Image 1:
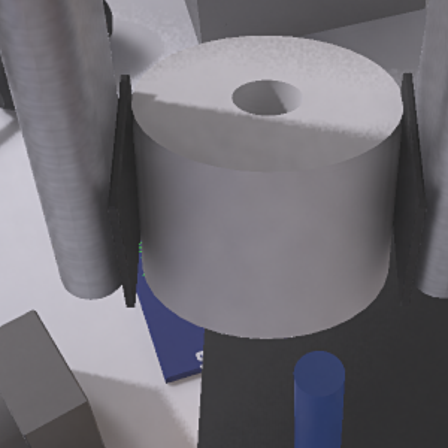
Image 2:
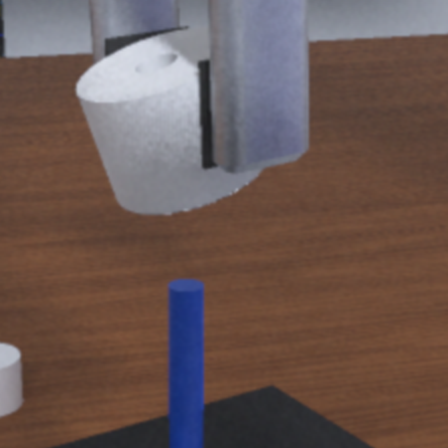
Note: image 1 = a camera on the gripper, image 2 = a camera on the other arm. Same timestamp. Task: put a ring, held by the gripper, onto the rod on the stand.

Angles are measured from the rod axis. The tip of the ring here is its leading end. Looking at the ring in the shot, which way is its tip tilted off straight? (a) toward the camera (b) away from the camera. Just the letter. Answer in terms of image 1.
a

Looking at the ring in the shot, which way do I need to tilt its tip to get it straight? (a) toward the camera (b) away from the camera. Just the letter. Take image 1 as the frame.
b

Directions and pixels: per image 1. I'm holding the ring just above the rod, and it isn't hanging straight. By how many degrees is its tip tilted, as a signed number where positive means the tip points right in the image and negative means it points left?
-2°

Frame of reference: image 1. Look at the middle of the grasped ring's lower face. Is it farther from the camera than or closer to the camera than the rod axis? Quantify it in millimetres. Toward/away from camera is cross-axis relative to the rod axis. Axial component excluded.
2.6 mm farther

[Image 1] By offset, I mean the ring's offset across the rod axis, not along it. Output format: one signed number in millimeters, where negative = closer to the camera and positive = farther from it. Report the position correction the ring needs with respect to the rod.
-2.6
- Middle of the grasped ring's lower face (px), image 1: x=265, y=258
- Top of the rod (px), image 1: x=319, y=373
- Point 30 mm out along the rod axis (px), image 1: x=321, y=241
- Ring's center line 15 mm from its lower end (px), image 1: x=266, y=145
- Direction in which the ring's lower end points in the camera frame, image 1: [-0.01, 0.80, 0.60]
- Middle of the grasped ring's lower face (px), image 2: x=193, y=173
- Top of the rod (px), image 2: x=185, y=285
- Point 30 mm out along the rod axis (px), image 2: x=185, y=124
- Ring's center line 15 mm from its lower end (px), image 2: x=166, y=94
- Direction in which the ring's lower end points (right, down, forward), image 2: [0.30, 0.82, 0.49]
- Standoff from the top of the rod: 23.0 mm
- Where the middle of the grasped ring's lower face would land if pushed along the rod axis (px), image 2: x=193, y=298
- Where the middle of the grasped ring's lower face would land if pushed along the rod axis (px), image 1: x=270, y=356
